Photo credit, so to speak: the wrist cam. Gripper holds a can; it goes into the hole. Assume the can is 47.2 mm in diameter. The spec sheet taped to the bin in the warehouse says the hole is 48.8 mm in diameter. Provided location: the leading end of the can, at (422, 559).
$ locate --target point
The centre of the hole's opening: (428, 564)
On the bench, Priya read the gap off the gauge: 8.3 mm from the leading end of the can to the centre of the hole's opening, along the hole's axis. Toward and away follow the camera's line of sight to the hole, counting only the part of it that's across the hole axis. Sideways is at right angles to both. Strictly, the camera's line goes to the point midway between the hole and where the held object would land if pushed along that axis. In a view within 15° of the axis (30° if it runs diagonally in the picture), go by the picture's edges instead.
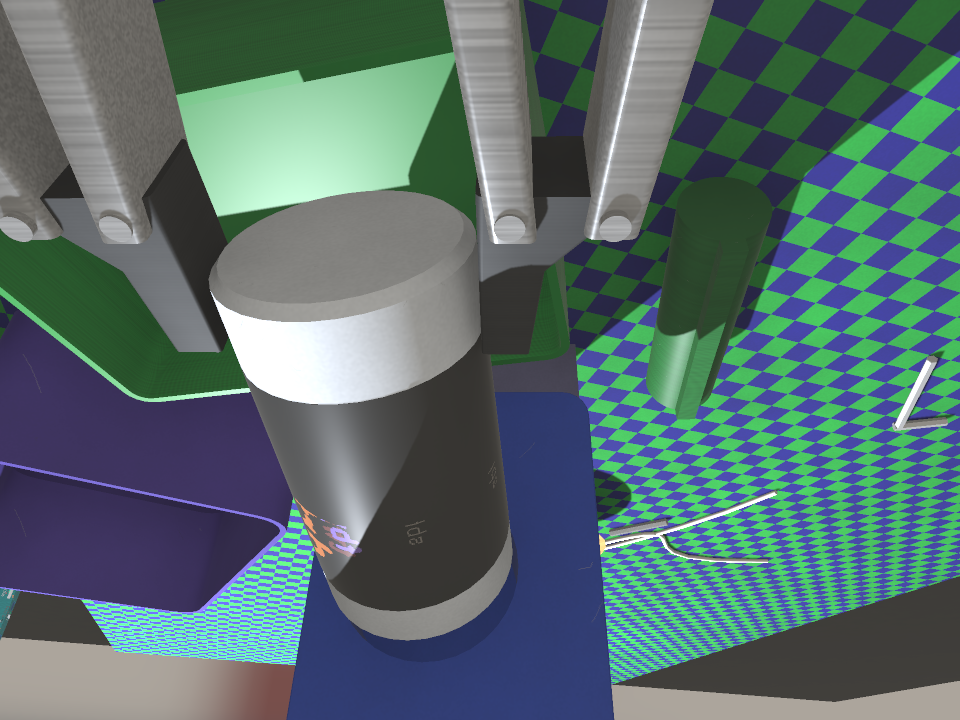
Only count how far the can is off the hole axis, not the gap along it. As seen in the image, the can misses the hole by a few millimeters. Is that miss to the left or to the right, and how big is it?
To the left, 1.0 mm
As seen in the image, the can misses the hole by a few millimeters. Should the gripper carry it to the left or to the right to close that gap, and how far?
To the right, 1.0 mm
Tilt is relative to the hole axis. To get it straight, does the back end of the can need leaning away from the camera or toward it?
Toward the camera
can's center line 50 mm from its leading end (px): (385, 414)
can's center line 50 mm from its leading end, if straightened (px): (394, 477)
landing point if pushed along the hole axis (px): (425, 569)
